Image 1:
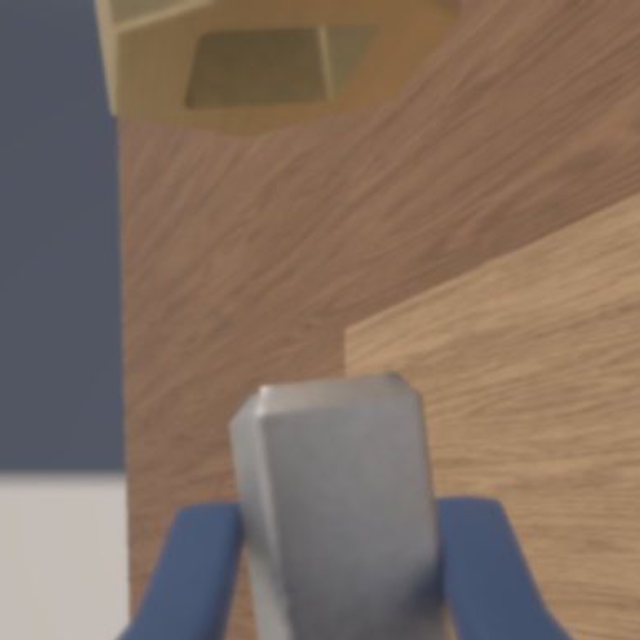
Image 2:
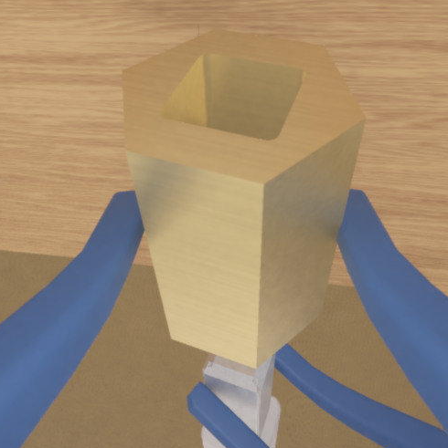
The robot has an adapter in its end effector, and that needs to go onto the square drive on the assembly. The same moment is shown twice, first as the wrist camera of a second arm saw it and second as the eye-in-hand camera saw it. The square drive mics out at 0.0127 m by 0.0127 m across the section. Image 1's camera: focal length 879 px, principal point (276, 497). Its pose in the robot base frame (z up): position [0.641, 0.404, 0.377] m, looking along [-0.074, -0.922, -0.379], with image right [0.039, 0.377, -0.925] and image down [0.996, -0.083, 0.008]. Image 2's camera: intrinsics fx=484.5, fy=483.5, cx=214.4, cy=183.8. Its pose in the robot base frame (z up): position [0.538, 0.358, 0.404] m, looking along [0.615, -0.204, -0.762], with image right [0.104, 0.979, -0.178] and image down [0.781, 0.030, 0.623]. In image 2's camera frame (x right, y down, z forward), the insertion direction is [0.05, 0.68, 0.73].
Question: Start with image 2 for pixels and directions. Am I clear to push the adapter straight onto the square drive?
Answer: Yes. It's lined up and straight, so slide it straight on.
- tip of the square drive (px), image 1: (315, 384)
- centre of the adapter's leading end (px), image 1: (275, 70)
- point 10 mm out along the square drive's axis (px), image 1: (299, 255)
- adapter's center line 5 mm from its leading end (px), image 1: (266, 3)
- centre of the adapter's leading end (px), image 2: (238, 289)
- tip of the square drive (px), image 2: (240, 350)
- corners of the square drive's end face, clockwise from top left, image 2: (225, 320), (271, 336), (256, 383), (207, 365)
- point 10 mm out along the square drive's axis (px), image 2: (239, 327)
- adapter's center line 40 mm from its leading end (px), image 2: (235, 101)
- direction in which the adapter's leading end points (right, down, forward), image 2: [0.05, 0.68, 0.73]
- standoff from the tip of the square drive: 24 mm
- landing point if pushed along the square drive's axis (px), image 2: (239, 350)
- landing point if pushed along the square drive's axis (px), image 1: (316, 385)
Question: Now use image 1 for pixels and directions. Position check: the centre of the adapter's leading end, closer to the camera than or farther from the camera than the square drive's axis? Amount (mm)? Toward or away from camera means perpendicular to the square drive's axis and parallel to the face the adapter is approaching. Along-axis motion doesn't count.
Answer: 0 mm
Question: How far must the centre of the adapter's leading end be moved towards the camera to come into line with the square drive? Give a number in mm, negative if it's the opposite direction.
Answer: 0
